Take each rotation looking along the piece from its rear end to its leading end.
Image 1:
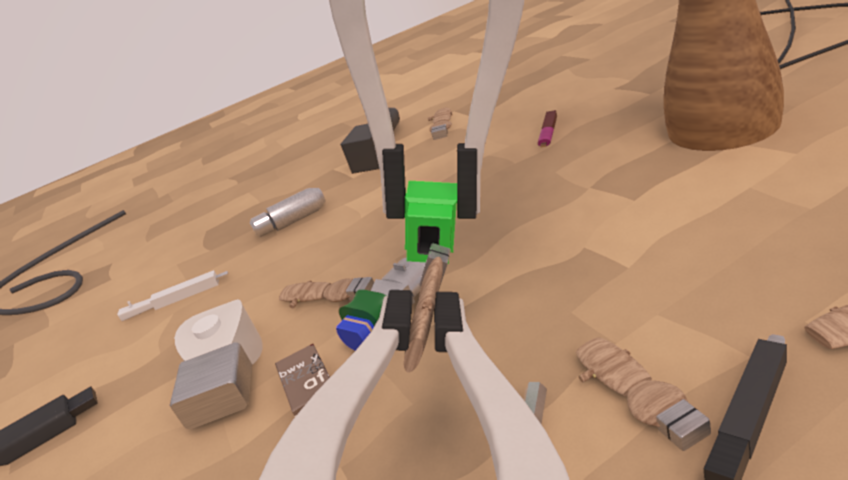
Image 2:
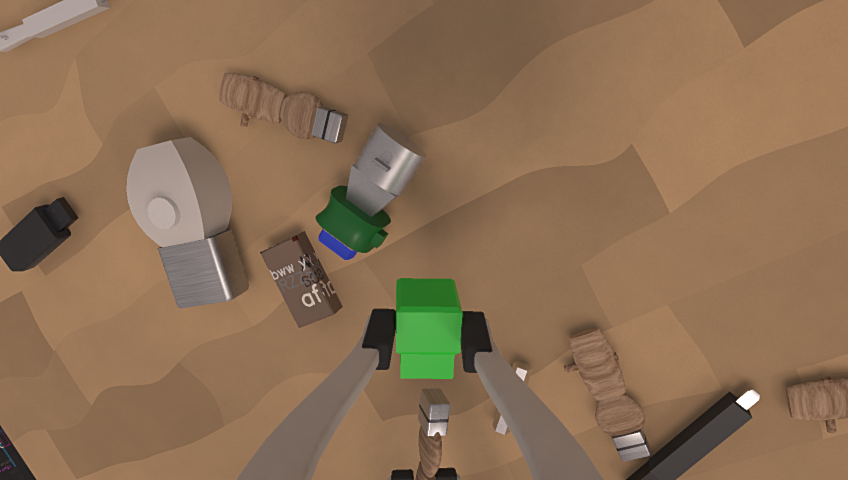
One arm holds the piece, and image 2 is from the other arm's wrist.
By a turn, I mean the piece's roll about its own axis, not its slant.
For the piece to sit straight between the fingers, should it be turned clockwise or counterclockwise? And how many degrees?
Counterclockwise, 13°
